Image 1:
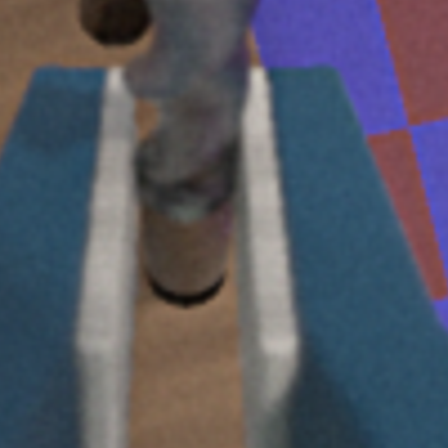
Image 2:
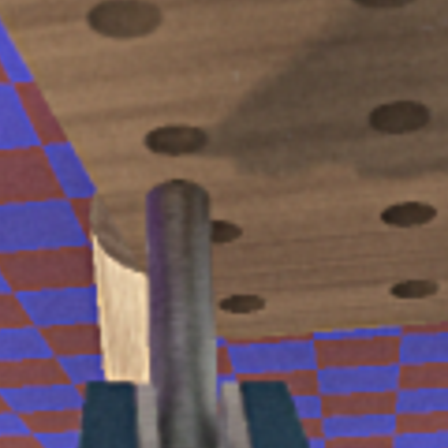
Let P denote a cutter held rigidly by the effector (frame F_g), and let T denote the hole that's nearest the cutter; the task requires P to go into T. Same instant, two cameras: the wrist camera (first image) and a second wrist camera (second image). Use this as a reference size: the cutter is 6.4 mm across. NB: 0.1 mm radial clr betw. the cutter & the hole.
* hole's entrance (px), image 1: [186, 267]
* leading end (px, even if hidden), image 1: [186, 254]
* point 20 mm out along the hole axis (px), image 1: [186, 214]
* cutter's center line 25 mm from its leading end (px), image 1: [186, 177]
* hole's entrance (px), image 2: [176, 140]
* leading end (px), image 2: [177, 191]
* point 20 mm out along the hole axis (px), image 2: [181, 325]
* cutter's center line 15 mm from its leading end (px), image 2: [181, 333]
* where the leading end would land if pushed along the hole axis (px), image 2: [175, 140]
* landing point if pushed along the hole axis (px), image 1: [186, 268]
